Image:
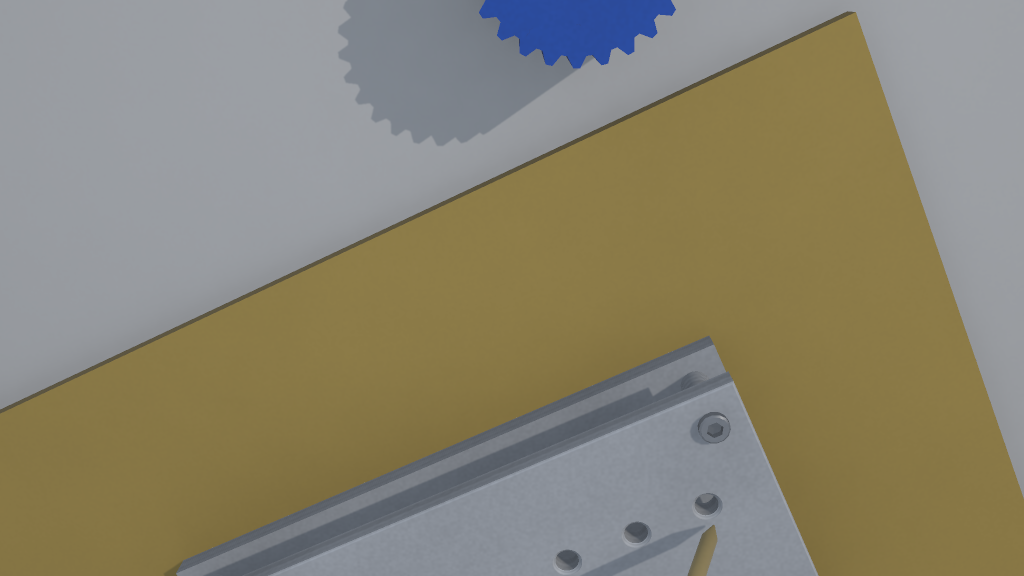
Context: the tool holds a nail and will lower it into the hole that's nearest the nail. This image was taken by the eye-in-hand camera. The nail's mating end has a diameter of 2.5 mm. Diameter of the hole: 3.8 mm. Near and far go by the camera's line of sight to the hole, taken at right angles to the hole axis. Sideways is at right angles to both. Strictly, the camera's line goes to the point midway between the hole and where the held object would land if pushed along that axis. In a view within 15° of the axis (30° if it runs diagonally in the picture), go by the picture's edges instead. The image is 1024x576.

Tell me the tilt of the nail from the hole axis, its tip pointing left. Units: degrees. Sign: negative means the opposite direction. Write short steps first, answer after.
Tip at [713, 525]
10 mm back along its center line: [701, 561]
If it were straight, that would be at [727, 563]
The difference has a component of 23.5 px left
At about 6.81 px/mm, that's 23.5 / 6.81 = 3.5 mm
Its tail end leans asin(3.5 / 10) = 20° that way, so its tip points right
=> -20
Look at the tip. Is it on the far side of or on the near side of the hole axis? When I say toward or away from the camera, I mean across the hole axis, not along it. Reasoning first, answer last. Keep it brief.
Tip at [713, 525], hole at [707, 506]
Gap along the axis ≈ 1.2 mm
Pushed straight in, it lands at [712, 521]
Its miss has a component of 15.9 px to the far side
Scale that way ≈ 5.47 px/mm
Offset = 15.9 / 5.47 = 2.9 mm
=> far side
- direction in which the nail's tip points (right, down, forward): [0.37, -0.31, 0.88]
